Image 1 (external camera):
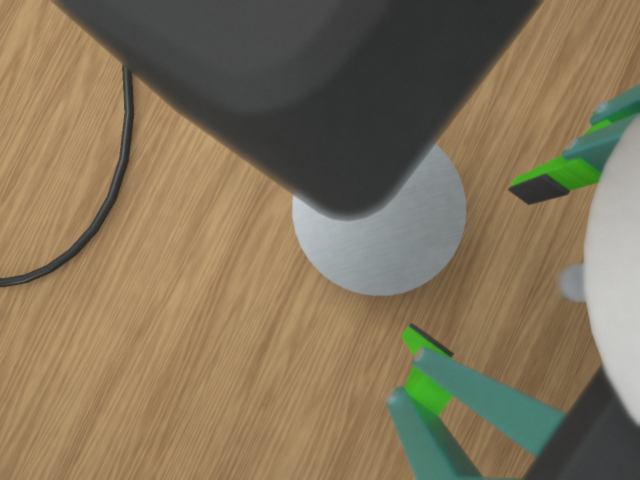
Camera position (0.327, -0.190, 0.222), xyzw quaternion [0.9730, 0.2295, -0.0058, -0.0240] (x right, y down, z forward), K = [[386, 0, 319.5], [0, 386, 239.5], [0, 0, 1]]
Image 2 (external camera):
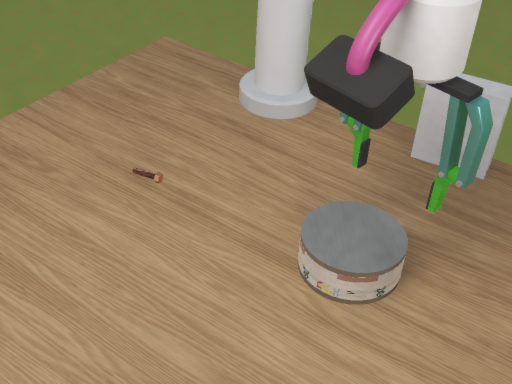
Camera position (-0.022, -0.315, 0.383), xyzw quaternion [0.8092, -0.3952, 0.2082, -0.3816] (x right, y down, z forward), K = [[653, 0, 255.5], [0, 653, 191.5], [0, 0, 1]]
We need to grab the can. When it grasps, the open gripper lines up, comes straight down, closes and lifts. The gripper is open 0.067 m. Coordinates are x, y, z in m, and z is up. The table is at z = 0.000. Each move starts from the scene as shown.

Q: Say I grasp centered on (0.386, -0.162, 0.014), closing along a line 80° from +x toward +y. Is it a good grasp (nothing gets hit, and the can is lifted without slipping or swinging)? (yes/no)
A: no

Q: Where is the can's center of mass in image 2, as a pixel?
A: (351, 250)

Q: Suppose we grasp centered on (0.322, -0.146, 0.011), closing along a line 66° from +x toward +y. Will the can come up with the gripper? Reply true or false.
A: false
